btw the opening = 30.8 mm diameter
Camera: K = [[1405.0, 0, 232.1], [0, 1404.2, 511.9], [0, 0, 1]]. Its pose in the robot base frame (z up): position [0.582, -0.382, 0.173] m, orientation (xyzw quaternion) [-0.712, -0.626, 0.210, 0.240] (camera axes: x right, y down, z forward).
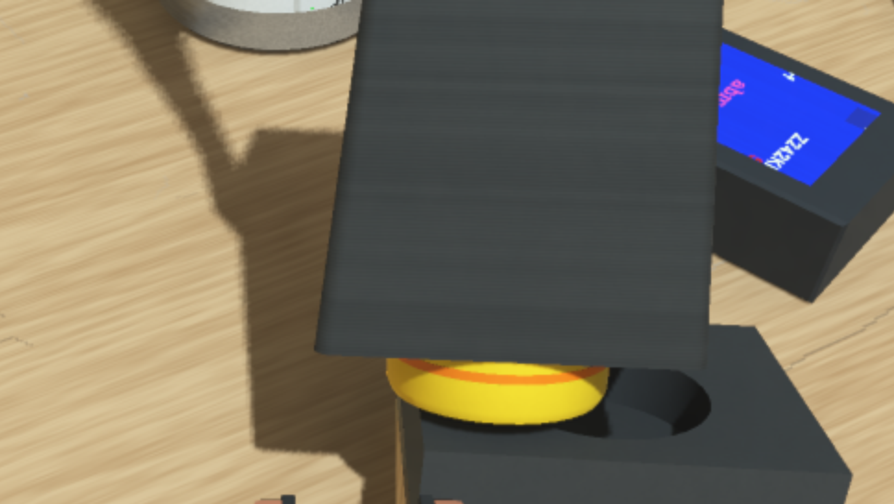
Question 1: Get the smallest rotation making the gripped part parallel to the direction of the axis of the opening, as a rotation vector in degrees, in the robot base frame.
[0, 6, 0]
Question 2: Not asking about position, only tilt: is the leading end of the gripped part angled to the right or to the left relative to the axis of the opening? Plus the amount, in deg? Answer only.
2 deg right
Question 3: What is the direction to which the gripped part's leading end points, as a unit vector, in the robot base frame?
[0.47, -0.07, -0.88]
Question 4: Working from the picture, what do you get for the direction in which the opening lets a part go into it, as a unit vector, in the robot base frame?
[0.38, -0.08, -0.92]
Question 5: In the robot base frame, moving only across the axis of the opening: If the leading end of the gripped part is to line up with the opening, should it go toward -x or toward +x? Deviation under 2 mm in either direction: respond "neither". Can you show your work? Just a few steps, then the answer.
Move to the right ≈ 14.3 mm, along [0.37, 0.93, 0.07]
Move further from the camera ≈ 7.8 mm, along [-0.85, 0.37, -0.38]
x: 14.3 × 0.37 + 7.8 × -0.85 = -1.3 mm
Answer: neither
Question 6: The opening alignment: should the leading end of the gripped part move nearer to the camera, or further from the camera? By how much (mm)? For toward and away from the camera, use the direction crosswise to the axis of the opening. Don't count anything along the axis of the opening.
7.8 mm further
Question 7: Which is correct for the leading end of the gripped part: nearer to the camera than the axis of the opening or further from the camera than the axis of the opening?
nearer
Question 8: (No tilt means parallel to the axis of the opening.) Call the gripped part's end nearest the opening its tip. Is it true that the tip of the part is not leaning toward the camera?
No
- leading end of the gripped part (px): (494, 388)
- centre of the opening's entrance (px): (599, 389)
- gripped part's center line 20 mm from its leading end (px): (507, 245)
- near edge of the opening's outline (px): (595, 437)
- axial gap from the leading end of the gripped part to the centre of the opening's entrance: 1.7 mm
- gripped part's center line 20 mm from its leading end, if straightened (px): (512, 250)
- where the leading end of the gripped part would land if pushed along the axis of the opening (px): (492, 399)
